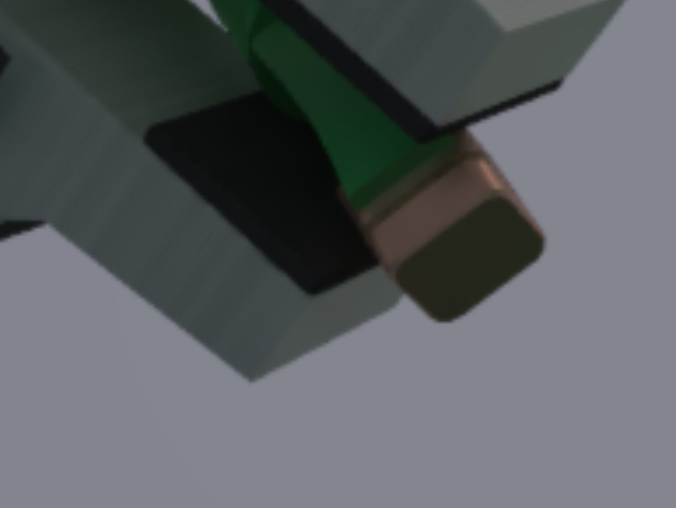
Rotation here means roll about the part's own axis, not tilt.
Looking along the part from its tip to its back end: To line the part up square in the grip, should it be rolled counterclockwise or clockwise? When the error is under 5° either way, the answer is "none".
Counterclockwise
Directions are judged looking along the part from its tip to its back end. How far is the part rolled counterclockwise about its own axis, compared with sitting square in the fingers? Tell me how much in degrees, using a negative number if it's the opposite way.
-26
